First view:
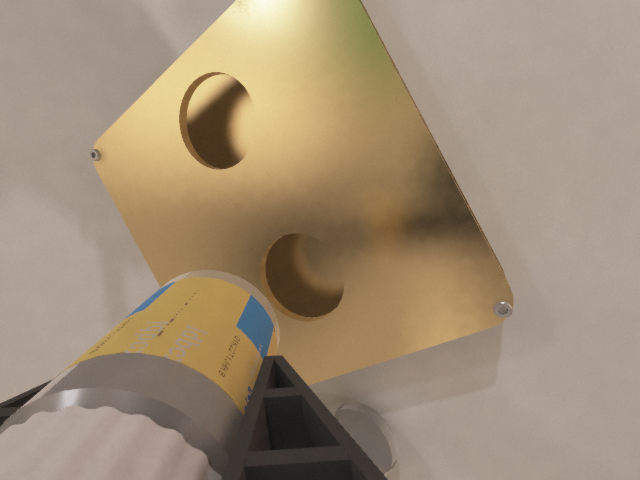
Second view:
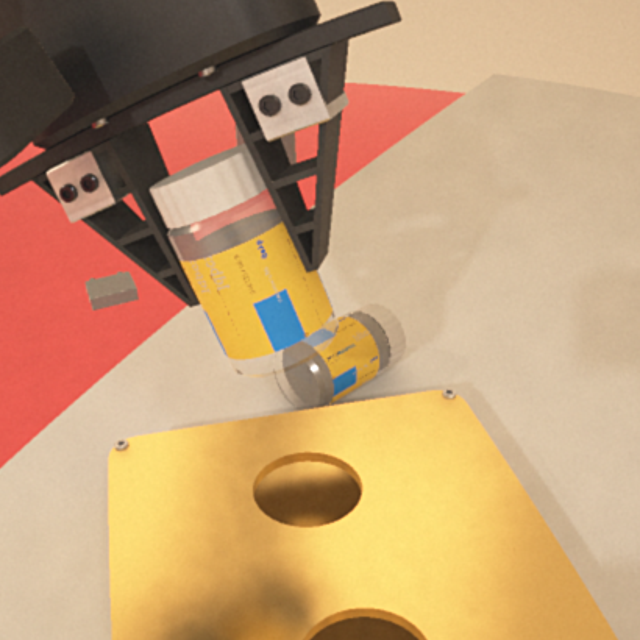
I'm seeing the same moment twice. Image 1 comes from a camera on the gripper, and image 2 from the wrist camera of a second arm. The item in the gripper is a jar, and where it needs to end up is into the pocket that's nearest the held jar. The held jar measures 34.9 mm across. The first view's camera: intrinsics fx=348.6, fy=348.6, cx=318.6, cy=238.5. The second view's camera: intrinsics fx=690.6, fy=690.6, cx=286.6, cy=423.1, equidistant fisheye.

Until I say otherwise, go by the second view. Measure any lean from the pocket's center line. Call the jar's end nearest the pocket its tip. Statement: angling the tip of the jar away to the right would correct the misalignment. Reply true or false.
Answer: false
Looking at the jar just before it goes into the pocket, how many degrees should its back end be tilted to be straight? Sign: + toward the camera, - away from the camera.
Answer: +8°
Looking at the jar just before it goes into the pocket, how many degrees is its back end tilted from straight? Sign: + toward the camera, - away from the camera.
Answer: -8°
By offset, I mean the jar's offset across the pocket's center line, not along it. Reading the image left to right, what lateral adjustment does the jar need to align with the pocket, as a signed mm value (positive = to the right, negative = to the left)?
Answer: +5 mm
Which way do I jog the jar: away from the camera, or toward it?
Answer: away
